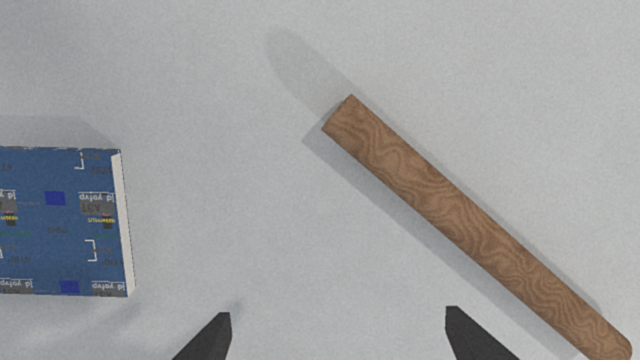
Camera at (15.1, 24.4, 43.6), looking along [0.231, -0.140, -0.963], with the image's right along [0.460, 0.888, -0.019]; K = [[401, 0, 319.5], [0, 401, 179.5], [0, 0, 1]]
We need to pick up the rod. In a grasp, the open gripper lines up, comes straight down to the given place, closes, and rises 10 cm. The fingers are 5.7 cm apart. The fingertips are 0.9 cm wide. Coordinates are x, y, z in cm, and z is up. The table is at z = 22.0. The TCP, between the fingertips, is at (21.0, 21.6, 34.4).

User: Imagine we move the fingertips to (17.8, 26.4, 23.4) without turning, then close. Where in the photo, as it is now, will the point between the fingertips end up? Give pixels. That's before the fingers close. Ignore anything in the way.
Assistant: (389, 98)

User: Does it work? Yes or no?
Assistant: No

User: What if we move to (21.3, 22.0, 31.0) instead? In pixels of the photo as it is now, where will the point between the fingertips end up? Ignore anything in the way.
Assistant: (347, 263)

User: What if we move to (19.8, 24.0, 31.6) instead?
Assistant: (384, 207)

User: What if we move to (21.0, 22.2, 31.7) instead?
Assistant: (349, 263)

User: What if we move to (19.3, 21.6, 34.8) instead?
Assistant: (305, 275)
